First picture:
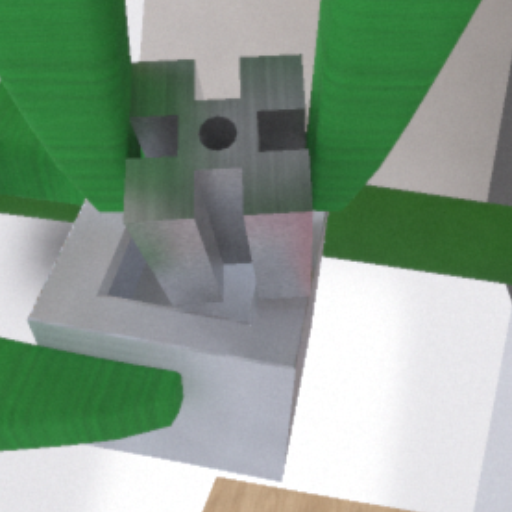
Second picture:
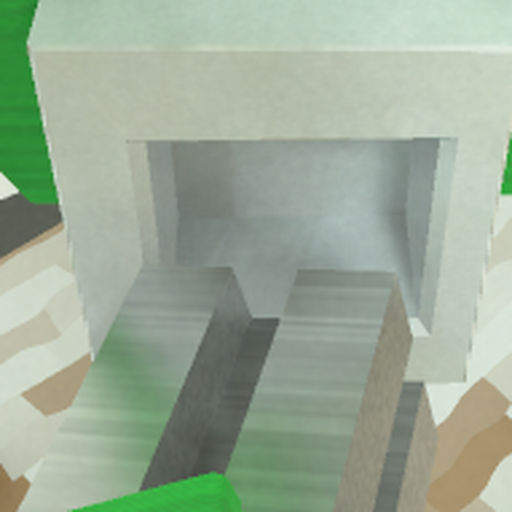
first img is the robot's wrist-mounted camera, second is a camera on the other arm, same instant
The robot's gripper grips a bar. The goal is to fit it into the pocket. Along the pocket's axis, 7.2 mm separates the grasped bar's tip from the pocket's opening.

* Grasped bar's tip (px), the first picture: (240, 235)
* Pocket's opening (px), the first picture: (195, 246)
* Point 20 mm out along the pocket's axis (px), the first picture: (191, 192)
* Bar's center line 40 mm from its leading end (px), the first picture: (223, 158)
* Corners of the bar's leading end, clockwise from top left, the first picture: (174, 179), (301, 172), (310, 296), (172, 305)
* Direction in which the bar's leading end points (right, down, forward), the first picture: [-0.03, 0.44, 0.90]
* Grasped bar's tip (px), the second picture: (296, 355)
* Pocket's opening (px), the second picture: (295, 249)
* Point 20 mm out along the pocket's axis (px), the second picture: (297, 396)
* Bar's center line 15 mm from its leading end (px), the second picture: (259, 466)
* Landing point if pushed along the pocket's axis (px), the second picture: (296, 306)
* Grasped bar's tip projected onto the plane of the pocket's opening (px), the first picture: (240, 253)
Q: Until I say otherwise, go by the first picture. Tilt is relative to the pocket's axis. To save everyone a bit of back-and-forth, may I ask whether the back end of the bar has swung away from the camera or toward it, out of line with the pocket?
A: Toward
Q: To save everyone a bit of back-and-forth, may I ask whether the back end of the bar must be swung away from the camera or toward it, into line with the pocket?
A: Away
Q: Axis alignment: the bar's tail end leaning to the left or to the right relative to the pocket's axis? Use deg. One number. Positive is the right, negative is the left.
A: -5
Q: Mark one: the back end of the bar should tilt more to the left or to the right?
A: right
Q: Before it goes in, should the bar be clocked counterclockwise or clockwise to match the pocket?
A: clockwise
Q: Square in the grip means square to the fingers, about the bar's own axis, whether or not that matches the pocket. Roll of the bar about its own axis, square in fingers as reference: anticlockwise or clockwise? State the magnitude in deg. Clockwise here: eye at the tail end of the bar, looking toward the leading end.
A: Anticlockwise, 1°
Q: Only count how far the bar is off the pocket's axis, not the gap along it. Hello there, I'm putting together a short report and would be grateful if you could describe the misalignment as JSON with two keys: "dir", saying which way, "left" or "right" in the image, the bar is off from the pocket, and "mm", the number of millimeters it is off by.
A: {"dir": "right", "mm": 10}
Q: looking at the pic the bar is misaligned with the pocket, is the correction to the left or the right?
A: to the left
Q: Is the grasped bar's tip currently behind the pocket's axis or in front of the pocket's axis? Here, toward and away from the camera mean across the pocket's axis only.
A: In front
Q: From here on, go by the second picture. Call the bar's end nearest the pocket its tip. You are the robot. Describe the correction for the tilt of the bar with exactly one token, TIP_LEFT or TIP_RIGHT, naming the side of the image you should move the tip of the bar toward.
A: TIP_LEFT
